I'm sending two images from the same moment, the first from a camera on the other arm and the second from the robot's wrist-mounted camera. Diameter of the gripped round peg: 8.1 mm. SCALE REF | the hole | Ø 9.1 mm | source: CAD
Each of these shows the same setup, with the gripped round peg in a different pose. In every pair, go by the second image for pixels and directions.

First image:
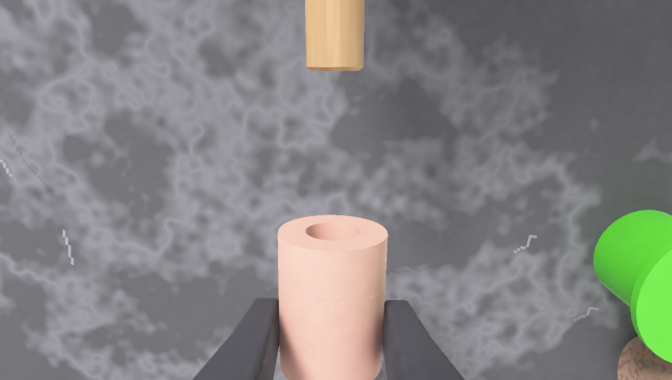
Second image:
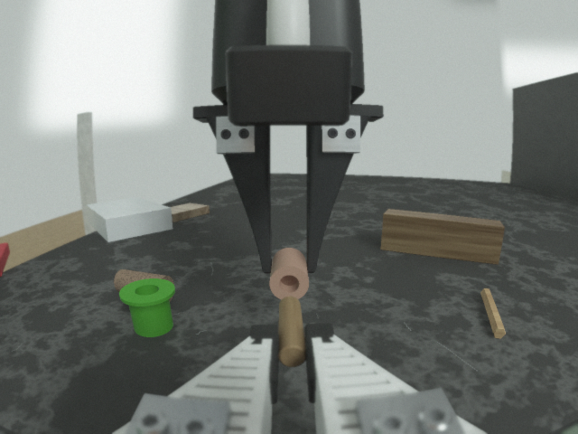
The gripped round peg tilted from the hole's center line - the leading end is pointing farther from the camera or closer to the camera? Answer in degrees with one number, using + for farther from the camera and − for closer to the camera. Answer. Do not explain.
3
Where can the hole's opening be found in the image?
[289, 284]

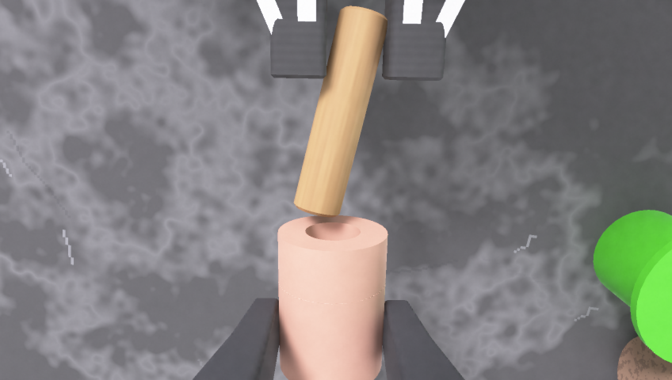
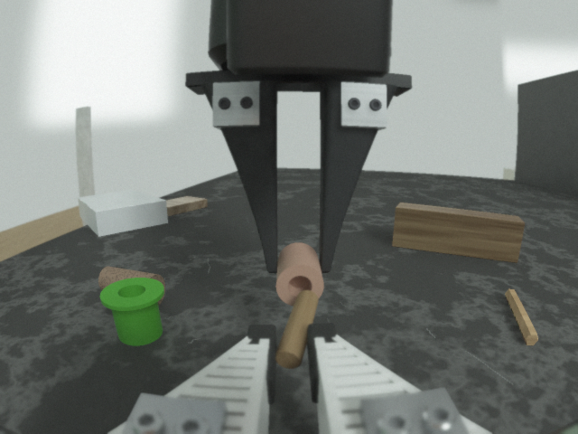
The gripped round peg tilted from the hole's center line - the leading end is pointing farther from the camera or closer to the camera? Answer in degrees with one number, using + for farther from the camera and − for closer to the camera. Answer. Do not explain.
-3
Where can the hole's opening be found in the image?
[300, 286]

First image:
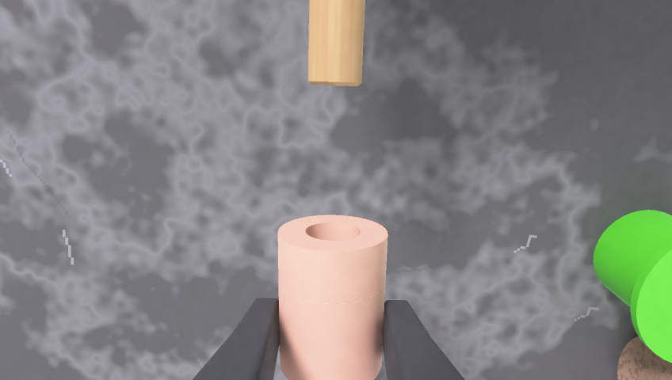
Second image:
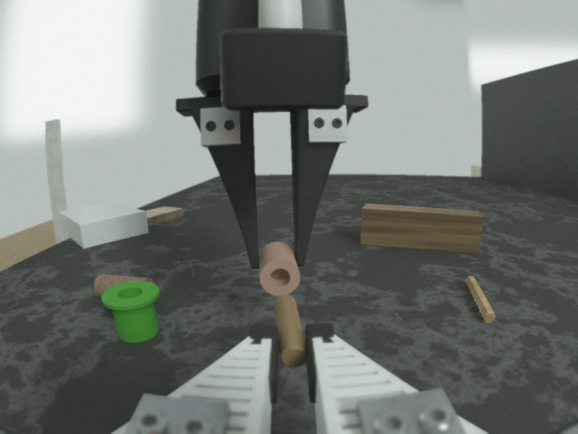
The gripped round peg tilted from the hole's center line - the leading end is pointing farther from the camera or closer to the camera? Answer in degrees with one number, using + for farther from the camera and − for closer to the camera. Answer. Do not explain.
0
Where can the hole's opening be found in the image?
[280, 277]

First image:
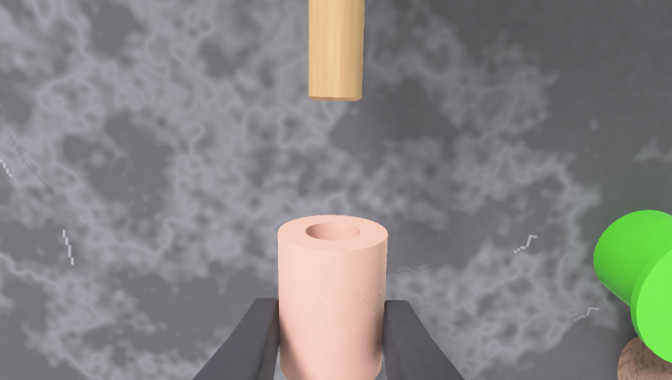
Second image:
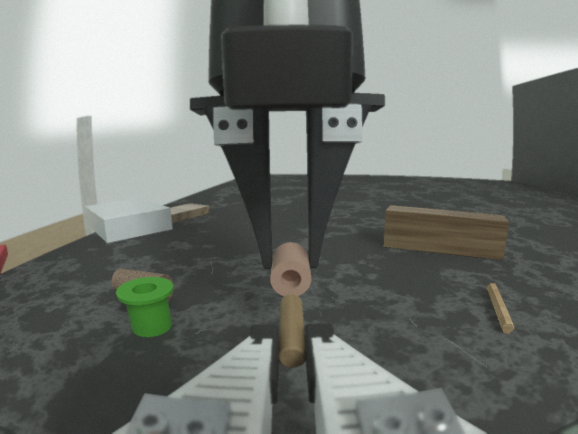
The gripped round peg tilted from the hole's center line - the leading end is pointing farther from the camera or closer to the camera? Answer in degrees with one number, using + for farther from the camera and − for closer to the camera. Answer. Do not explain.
0
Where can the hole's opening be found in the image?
[290, 279]
